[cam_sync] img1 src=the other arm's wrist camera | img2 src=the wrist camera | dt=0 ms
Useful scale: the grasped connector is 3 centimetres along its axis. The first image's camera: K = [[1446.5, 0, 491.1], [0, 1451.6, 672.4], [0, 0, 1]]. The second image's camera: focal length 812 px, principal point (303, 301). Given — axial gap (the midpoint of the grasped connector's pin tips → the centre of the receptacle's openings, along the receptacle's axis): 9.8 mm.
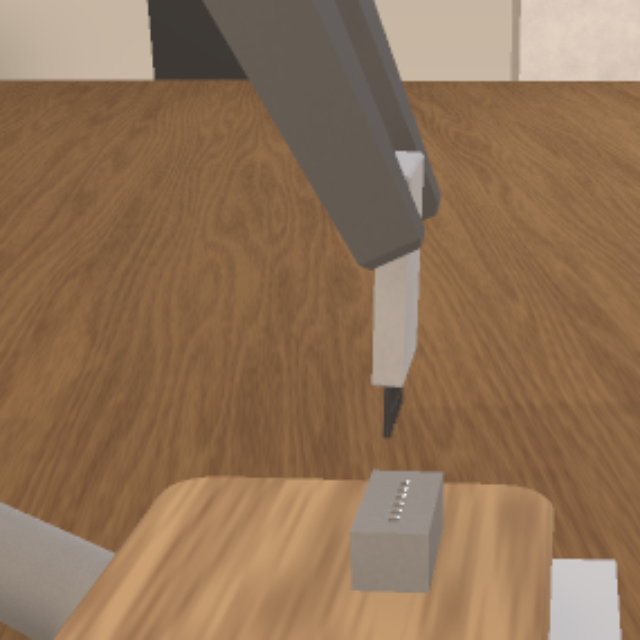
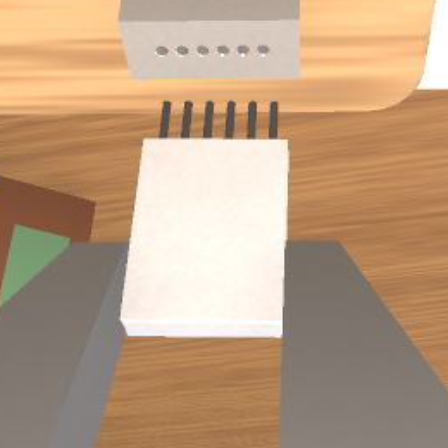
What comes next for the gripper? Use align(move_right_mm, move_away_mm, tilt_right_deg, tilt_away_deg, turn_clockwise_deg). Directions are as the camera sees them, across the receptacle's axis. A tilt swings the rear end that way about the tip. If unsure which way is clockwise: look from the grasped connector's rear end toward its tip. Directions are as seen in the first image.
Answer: align(0.5, -1.6, -3, 2, 0)
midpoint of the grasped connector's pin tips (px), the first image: (393, 419)
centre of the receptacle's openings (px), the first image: (399, 500)
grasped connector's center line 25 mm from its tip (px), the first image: (400, 207)
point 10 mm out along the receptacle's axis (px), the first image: (397, 422)
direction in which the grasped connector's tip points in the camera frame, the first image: [-0.06, 0.88, 0.47]
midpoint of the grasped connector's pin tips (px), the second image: (220, 103)
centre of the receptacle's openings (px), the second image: (212, 51)
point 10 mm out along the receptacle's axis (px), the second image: (208, 109)
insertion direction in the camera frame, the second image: [-0.01, -0.85, 0.52]
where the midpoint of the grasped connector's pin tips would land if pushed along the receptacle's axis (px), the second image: (224, 46)
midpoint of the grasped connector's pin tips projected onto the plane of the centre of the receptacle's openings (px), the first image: (394, 496)
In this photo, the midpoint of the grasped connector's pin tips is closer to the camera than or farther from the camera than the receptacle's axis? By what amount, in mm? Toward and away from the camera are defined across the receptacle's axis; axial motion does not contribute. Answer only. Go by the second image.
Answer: closer, 0.9 mm
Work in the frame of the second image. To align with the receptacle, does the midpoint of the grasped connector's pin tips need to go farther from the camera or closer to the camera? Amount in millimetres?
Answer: farther, 0.9 mm
